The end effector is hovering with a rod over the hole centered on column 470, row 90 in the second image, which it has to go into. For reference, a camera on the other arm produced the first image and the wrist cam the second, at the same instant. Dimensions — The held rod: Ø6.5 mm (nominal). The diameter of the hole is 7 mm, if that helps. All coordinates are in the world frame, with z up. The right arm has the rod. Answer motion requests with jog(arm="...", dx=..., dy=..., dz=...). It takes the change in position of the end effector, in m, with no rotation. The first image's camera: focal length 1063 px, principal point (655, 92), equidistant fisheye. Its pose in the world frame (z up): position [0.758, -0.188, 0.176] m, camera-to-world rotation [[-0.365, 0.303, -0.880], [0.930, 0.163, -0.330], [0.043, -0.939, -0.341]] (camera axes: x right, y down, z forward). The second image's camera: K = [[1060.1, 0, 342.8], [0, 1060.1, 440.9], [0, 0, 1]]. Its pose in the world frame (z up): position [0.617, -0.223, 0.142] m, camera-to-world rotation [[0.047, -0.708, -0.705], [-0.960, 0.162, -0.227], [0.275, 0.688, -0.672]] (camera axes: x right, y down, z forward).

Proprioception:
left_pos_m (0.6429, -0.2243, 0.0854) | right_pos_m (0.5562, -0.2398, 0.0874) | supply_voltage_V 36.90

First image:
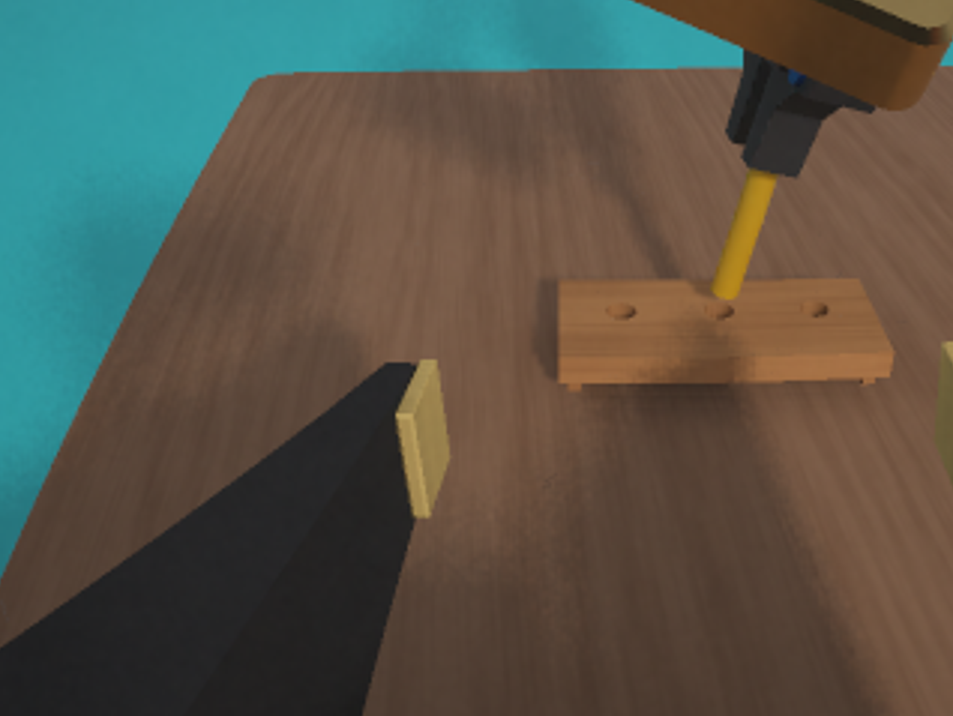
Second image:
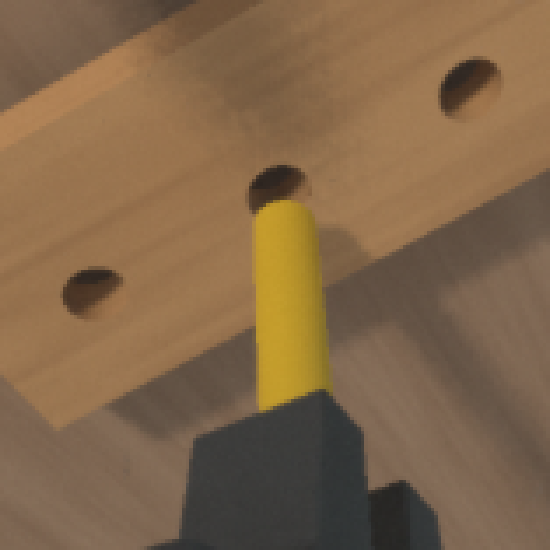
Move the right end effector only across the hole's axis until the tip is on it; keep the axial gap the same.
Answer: jog(arm="right", dx=0.0103, dy=-0.0209, dz=0.0000)
